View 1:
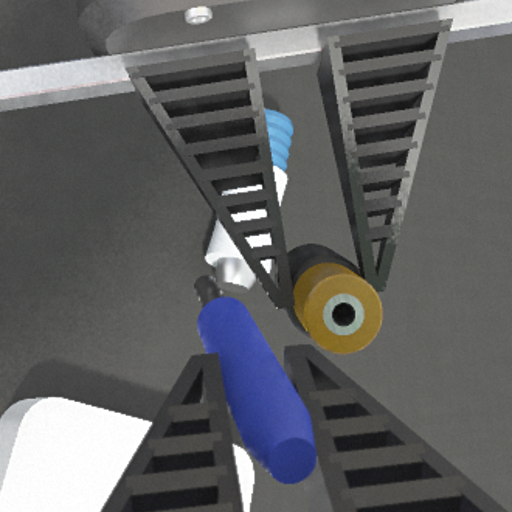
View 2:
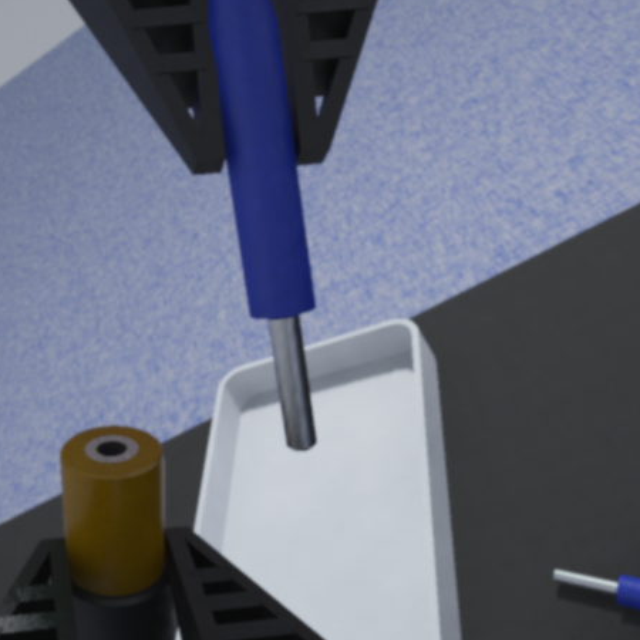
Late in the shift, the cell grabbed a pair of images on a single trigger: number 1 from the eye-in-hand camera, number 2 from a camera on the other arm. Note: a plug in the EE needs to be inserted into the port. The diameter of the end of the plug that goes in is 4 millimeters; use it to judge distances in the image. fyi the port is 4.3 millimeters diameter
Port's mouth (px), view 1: (343, 314)
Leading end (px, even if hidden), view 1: (204, 285)
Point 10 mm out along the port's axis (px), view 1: (353, 324)
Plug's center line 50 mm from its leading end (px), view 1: (273, 421)
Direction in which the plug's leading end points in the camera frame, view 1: [-0.23, -0.15, 0.96]
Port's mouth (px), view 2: (111, 448)
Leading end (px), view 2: (302, 447)
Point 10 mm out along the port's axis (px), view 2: (109, 382)
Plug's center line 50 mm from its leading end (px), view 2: (244, 44)
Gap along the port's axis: 3.2 mm
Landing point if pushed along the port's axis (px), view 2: (300, 469)
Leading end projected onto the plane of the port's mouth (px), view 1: (204, 282)
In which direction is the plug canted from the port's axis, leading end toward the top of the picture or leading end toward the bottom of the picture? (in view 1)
Up
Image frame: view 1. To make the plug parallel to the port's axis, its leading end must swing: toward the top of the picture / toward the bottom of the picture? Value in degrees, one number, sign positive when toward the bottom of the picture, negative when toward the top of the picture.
11
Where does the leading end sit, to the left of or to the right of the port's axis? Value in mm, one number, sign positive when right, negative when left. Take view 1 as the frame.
-24.8
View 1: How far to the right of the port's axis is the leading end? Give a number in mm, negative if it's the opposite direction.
-24.8
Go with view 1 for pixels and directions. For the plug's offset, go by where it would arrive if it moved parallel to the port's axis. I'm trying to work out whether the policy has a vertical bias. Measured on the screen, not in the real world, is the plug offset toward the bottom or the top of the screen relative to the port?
Top
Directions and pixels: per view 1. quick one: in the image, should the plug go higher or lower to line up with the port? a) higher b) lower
b
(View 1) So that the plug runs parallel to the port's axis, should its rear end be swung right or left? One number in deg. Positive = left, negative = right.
9
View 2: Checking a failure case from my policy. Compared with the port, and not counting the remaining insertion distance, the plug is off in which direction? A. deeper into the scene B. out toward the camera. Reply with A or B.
B
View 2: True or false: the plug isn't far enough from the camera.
True
